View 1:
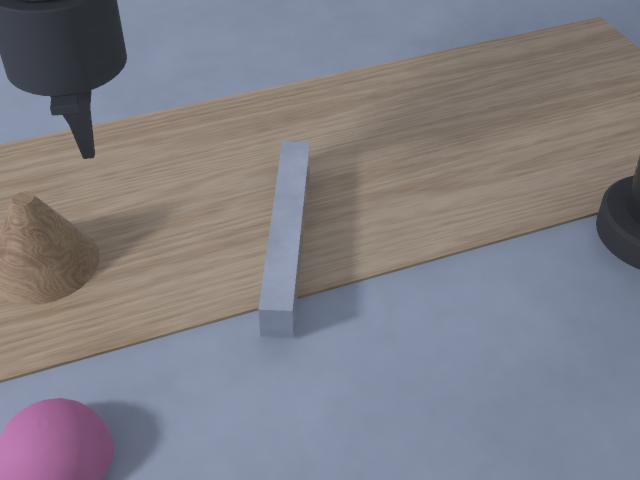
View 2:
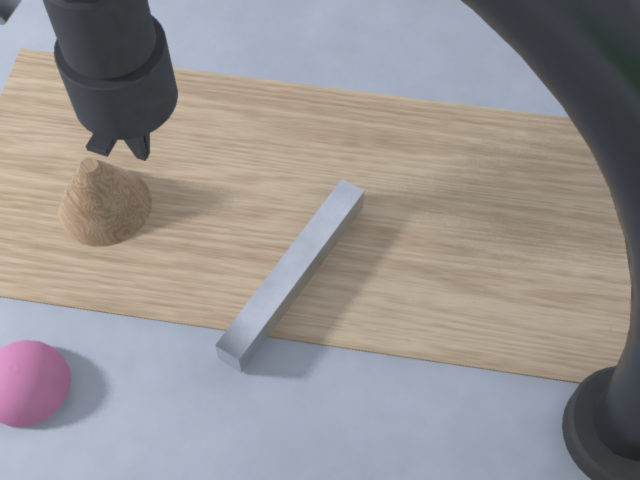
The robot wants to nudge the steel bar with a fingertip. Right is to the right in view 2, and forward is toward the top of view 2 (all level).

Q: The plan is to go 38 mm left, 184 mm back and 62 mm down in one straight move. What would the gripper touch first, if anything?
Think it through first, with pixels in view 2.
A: Path of the gripper's tip: [143, 156] to [81, 417]
Height above the table: 84 mm to 22 mm
Nothing is in the way.
Answer: Nothing
